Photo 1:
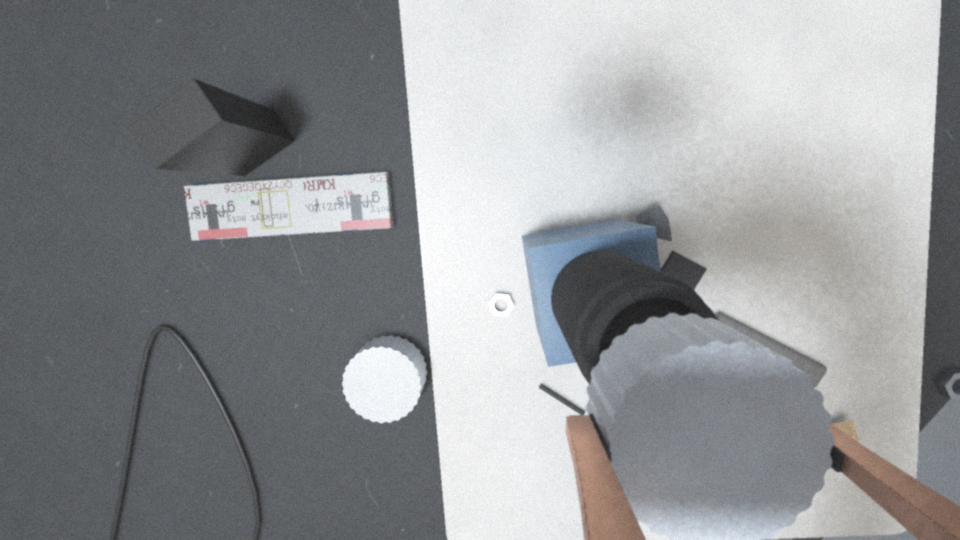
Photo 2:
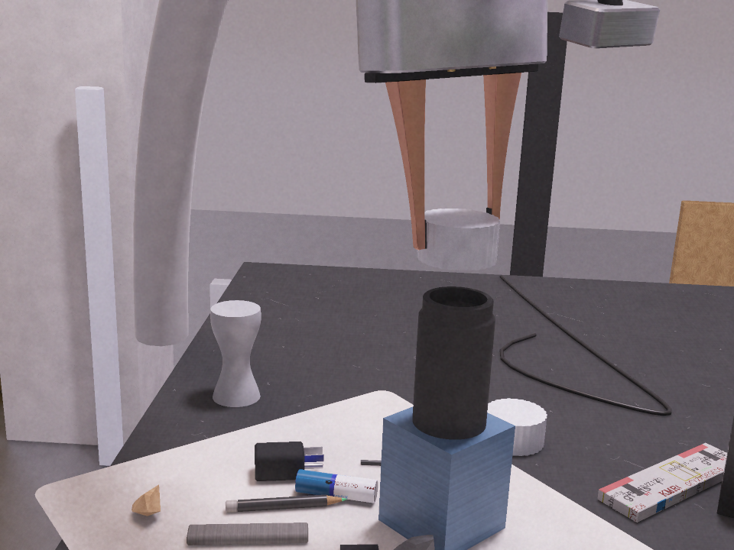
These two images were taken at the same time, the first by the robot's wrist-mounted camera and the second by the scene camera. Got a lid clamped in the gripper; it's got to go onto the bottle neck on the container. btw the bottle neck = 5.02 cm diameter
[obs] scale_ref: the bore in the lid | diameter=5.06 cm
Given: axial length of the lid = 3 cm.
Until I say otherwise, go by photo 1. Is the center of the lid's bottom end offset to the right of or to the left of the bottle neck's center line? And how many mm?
left, 2 mm

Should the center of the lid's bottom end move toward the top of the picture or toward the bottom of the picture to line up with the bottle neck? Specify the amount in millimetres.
up, 7 mm

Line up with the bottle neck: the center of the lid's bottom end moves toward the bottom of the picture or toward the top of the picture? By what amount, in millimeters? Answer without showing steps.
up, 7 mm

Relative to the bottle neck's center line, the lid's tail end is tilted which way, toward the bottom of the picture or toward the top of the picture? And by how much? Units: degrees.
up, 0.2°
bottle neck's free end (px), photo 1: (656, 353)
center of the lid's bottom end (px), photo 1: (676, 401)
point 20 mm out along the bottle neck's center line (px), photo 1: (675, 372)
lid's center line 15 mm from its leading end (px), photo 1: (695, 422)
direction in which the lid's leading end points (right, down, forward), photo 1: [0.04, -0.14, 0.99]
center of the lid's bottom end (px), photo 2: (456, 258)
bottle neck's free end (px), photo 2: (458, 297)
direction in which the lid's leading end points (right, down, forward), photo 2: [-0.04, 0.95, 0.31]
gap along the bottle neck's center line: 26 mm
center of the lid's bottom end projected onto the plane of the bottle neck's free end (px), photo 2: (454, 294)
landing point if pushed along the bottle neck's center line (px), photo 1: (650, 371)
